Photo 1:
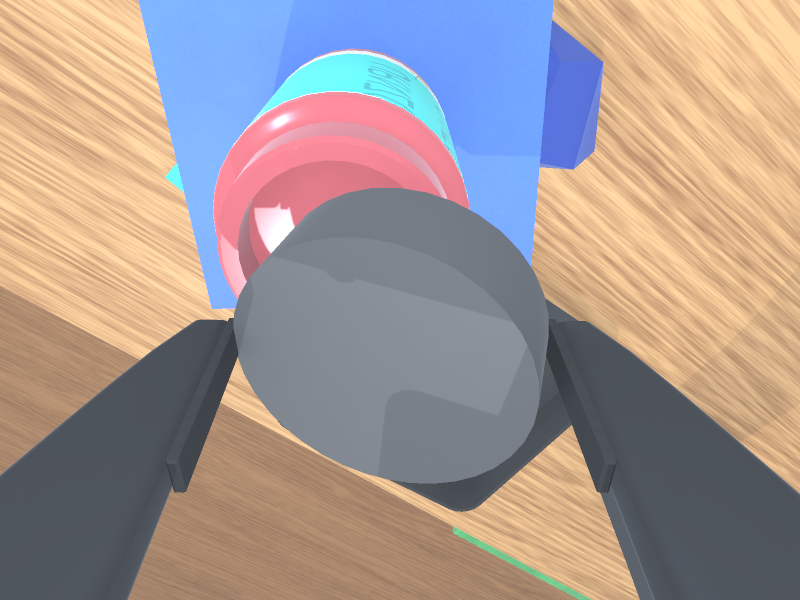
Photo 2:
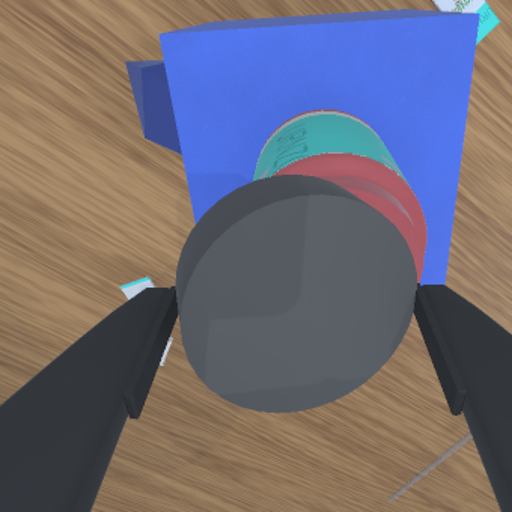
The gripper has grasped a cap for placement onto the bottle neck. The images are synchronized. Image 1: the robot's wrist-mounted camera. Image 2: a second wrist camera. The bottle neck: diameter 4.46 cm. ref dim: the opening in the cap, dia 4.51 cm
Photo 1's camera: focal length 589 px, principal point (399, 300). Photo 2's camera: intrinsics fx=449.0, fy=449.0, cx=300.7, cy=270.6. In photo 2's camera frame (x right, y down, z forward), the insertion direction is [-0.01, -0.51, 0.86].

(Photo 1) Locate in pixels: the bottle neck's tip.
(337, 256)
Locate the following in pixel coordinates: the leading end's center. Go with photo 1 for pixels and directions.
(405, 316)
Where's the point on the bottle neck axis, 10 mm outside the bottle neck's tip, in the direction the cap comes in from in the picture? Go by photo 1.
(332, 282)
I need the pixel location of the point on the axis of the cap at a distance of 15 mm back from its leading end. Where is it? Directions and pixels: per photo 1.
(379, 373)
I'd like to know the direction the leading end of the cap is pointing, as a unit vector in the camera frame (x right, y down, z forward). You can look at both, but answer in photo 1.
[0.28, -0.56, 0.78]
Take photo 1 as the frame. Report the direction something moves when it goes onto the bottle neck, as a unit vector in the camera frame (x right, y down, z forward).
[-0.01, -0.51, 0.86]
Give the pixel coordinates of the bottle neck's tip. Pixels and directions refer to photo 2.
(337, 272)
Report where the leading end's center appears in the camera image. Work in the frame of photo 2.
(285, 280)
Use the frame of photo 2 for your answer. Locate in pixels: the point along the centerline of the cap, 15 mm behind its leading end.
(306, 312)
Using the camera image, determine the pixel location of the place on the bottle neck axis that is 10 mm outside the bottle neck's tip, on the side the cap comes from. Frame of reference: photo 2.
(340, 294)
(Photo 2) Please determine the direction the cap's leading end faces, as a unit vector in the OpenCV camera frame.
[-0.30, -0.41, 0.86]
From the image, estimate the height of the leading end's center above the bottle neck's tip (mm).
12.1 mm
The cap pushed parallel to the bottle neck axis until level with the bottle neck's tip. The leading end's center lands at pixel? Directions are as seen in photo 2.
(286, 254)
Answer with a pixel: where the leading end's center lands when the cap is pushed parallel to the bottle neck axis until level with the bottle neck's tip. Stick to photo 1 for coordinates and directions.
(404, 282)
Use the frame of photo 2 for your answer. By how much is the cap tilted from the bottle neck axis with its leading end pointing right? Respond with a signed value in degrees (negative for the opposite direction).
-17
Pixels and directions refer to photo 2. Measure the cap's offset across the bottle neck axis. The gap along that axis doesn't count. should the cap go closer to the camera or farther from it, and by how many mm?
farther from the camera, 6.1 mm
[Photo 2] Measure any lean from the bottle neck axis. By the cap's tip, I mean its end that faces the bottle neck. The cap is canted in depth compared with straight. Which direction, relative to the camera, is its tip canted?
Away from the camera
